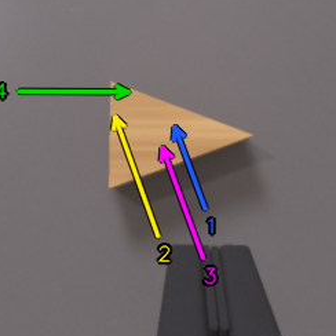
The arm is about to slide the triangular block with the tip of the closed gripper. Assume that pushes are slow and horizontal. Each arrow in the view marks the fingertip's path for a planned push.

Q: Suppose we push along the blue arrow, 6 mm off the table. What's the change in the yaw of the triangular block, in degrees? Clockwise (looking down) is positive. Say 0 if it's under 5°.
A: -34
